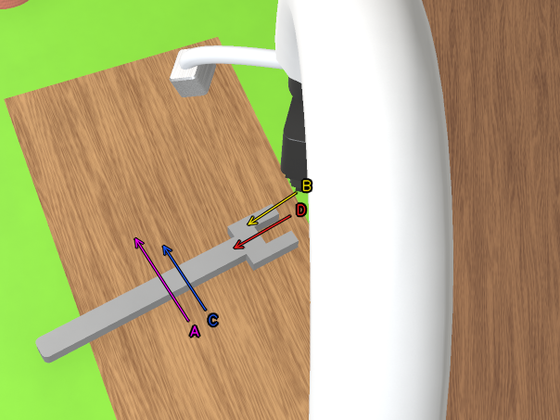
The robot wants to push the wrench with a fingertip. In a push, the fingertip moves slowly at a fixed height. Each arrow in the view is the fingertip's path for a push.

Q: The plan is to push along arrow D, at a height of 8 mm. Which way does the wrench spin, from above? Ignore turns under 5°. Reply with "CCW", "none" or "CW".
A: none

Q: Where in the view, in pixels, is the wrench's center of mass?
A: (177, 281)

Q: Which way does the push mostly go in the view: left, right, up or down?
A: left

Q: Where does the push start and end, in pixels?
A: From (289, 216) to (234, 247)
